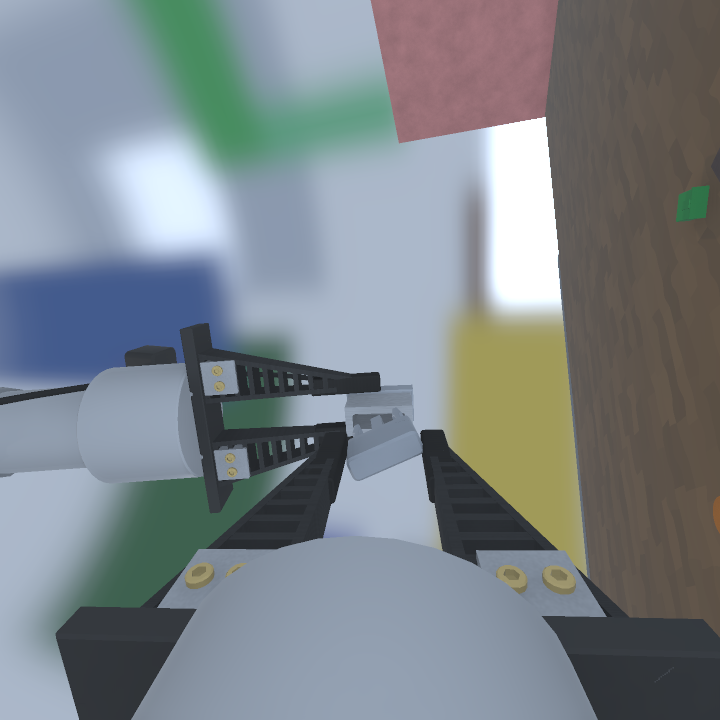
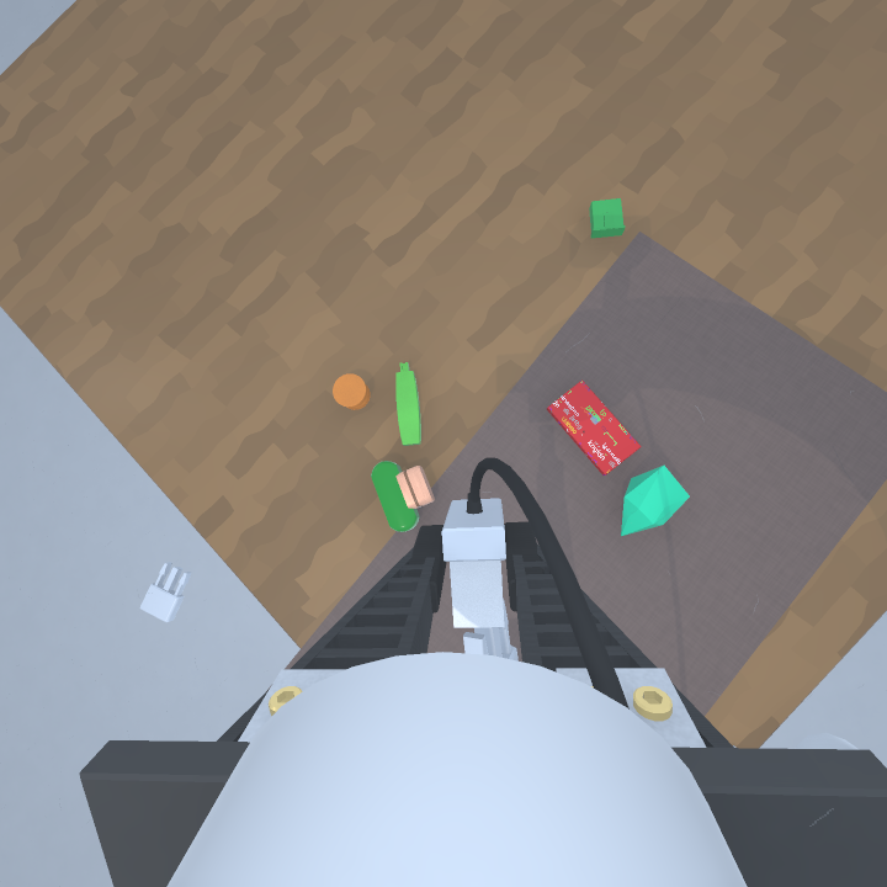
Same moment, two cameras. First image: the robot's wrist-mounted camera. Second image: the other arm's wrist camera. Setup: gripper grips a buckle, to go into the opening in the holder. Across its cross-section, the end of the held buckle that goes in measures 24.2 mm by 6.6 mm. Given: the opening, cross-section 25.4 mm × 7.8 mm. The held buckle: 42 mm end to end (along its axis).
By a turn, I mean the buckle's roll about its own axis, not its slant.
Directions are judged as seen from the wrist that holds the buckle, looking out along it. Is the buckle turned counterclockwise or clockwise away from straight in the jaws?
counterclockwise

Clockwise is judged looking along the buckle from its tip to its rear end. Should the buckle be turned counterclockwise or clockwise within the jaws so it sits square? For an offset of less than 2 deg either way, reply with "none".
counterclockwise

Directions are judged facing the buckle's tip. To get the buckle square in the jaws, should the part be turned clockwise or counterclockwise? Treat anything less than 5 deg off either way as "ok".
counterclockwise
